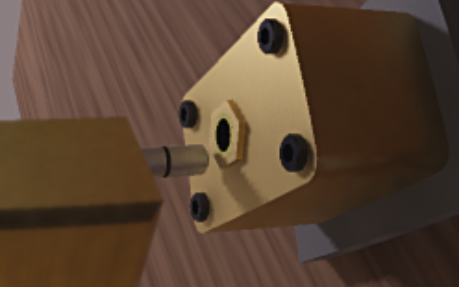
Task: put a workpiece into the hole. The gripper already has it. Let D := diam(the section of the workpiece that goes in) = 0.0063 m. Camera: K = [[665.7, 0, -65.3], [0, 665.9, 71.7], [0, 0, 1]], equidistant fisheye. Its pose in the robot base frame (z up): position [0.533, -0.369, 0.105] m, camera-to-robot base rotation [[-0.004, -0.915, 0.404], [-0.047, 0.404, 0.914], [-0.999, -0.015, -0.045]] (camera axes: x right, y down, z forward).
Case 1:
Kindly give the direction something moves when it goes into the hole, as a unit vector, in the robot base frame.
[0.00, 0.00, -1.00]
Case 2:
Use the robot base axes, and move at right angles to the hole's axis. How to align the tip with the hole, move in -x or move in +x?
+x
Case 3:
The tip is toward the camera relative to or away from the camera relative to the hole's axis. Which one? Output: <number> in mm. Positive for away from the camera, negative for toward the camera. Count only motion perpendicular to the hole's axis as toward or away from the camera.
5.5
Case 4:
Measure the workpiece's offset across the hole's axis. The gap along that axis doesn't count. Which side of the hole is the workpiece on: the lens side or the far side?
the far side
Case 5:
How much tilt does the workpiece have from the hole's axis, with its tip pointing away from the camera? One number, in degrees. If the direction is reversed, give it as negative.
-1
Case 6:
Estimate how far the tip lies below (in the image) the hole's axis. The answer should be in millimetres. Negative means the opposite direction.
4.8
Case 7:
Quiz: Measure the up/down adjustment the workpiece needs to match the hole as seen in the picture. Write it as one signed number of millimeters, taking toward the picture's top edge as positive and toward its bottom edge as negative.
+4.8 mm
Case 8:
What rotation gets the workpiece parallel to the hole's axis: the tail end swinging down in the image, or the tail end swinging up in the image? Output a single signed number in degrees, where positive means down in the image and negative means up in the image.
-2
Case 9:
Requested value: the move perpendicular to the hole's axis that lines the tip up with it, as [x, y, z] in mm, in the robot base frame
[3.0, -6.7, 0.0]
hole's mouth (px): (223, 135)
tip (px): (205, 159)
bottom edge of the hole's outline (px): (223, 152)
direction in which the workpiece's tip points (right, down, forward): [1.00, -0.02, 0.03]
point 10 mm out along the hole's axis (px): (178, 135)
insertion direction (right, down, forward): [1.00, 0.02, 0.04]
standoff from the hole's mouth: 1.5 mm
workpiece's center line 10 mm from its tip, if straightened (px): (161, 160)
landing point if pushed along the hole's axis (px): (211, 159)
